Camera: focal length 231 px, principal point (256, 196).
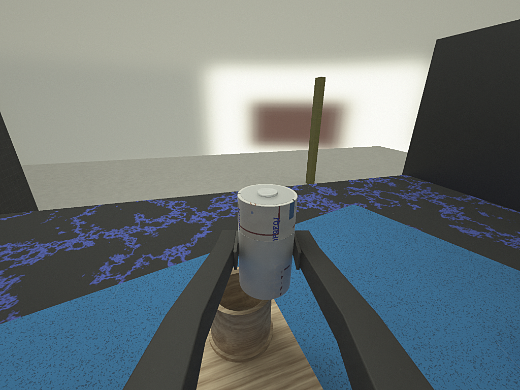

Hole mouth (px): (239, 287)
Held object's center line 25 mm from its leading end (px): (265, 248)
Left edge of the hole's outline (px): (214, 287)
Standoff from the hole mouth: 6.9 mm
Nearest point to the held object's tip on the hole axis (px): (239, 279)
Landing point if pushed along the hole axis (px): (264, 288)

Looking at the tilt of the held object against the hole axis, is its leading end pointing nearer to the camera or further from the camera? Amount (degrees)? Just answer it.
0.1° further

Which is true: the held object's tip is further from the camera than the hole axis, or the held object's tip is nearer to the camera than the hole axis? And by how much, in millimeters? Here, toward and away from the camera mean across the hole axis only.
0.9 mm nearer

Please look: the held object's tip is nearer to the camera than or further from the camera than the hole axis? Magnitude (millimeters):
0.9 mm nearer
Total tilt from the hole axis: 0.2°
